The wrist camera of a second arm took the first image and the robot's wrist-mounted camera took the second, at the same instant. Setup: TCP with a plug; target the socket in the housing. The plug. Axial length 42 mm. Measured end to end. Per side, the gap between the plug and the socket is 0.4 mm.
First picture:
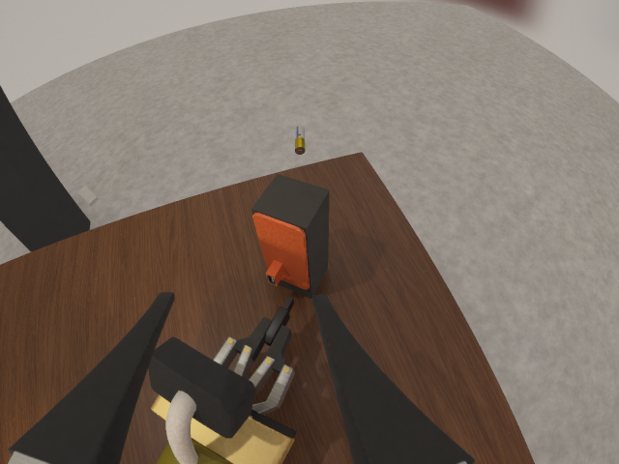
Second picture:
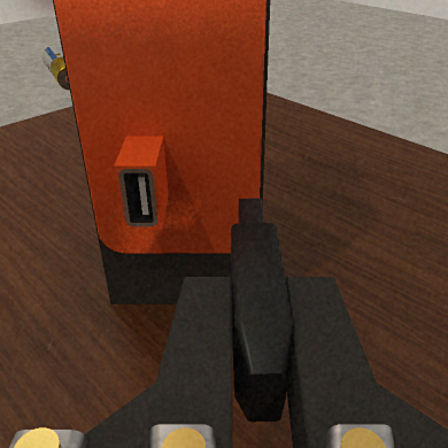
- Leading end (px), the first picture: (291, 299)
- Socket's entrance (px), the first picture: (271, 279)
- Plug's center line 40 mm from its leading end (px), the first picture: (269, 341)
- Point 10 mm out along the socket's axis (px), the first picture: (265, 289)
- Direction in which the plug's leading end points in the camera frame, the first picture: [0.41, -0.75, 0.52]
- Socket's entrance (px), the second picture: (138, 198)
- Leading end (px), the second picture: (249, 222)
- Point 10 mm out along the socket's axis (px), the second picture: (131, 224)
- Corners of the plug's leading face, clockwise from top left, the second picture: (238, 197), (261, 197), (259, 246), (238, 246)
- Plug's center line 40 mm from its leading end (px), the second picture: (264, 385)
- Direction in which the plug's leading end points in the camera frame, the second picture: [-0.02, -0.57, 0.82]
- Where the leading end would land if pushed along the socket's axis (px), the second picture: (248, 200)
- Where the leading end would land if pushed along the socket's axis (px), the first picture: (296, 290)

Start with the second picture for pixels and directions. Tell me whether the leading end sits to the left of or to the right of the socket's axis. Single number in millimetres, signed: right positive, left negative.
+23.7

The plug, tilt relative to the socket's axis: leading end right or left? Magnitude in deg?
Left, 1°

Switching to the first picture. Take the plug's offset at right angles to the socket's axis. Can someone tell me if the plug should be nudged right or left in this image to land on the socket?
It should be nudged left.

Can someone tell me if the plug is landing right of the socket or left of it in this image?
It's landing right of it.
